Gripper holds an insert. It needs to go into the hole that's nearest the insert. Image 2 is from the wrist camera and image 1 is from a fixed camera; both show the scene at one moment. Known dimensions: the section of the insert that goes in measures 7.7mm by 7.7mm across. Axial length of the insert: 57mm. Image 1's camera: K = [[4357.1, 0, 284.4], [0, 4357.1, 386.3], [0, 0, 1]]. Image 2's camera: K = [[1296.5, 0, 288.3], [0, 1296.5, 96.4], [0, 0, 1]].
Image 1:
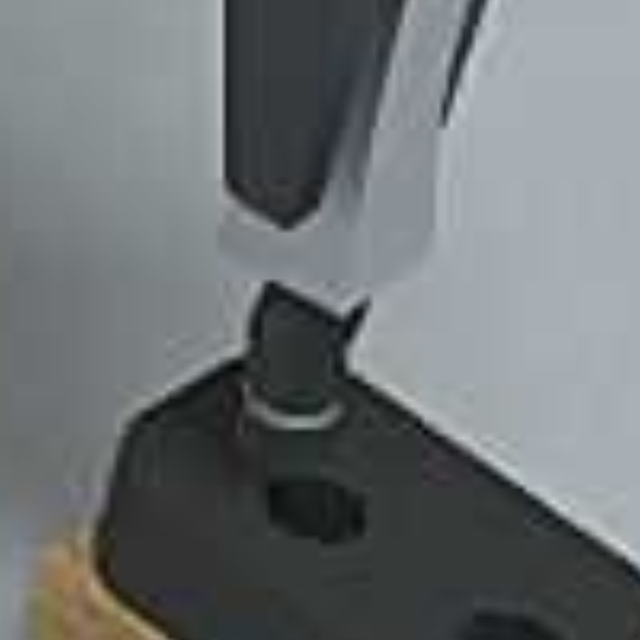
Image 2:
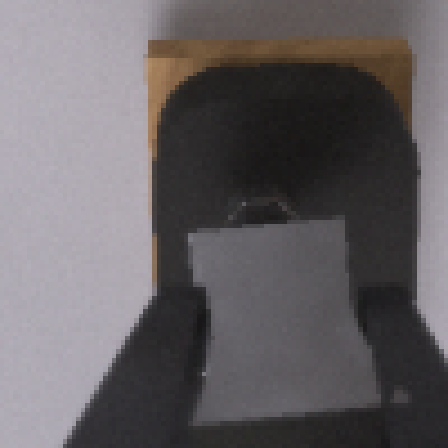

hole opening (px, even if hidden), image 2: (259, 248)
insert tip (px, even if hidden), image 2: (259, 218)
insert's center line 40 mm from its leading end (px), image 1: (363, 57)
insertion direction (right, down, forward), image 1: [-0.22, 0.76, 0.61]
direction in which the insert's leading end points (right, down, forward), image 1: [-0.17, 0.81, 0.56]
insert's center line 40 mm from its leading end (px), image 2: (288, 386)
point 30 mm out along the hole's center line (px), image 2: (271, 392)
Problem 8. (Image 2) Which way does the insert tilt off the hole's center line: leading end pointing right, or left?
left
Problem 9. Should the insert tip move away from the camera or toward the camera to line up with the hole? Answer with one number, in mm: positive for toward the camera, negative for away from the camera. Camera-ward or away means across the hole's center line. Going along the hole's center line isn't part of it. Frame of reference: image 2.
-4.8
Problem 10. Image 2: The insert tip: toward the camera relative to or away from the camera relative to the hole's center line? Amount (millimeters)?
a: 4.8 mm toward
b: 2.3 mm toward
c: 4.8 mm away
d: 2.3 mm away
a
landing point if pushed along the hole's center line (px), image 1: (272, 476)
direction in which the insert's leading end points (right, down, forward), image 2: [-0.08, -0.23, 0.97]
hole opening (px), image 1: (315, 506)
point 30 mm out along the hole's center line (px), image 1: (397, 233)
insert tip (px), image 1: (279, 453)
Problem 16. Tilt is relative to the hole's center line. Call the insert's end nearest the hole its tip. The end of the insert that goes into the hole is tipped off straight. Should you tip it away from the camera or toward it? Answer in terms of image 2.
toward
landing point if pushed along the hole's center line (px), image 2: (258, 208)
